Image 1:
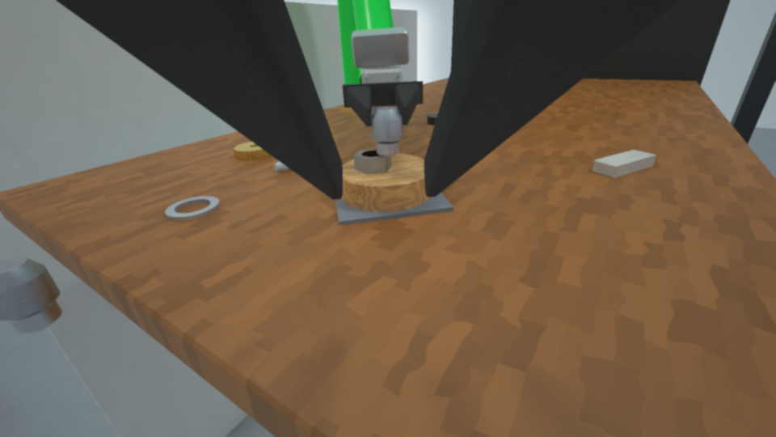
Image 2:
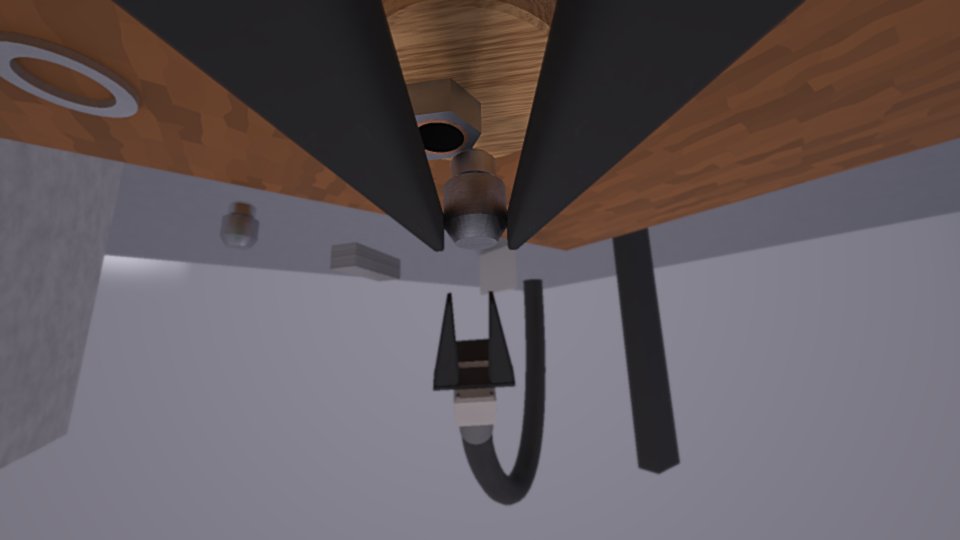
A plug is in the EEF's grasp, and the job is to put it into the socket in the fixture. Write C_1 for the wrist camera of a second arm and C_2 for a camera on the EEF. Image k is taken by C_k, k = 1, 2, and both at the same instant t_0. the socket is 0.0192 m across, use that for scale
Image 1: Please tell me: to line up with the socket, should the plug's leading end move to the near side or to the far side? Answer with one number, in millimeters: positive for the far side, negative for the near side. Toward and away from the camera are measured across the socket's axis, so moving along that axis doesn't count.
11.6
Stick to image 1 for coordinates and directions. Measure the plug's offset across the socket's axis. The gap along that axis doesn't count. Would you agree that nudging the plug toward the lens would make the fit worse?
Yes
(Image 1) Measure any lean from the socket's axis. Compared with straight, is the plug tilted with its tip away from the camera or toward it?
It's tilted with its tip toward the camera.
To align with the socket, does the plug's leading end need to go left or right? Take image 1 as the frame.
Left
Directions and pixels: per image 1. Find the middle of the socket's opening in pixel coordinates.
[372, 153]
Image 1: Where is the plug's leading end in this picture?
[388, 155]
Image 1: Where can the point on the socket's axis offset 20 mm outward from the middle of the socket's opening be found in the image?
[371, 129]
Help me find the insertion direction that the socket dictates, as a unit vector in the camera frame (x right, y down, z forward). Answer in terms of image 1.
[0.04, 0.89, 0.46]
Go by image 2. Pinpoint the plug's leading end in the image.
[473, 157]
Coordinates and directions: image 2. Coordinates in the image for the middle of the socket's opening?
[438, 138]
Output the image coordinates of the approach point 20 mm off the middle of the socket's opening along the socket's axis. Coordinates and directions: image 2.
[438, 187]
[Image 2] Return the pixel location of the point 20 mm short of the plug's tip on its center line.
[474, 202]
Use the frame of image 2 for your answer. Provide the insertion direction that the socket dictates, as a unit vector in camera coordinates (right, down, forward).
[-0.03, -0.98, 0.21]
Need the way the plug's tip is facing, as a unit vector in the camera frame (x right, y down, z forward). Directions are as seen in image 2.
[-0.04, -0.97, 0.23]
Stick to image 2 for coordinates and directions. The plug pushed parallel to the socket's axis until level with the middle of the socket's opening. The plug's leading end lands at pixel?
[473, 154]
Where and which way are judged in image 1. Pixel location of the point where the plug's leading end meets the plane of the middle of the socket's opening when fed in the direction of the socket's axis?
[388, 156]
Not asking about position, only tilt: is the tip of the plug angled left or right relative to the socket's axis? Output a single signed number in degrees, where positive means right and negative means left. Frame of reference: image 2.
0
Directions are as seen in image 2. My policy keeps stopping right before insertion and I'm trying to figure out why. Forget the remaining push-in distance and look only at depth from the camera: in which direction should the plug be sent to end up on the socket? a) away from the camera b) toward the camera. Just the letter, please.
b
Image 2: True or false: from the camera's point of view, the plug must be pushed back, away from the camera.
False
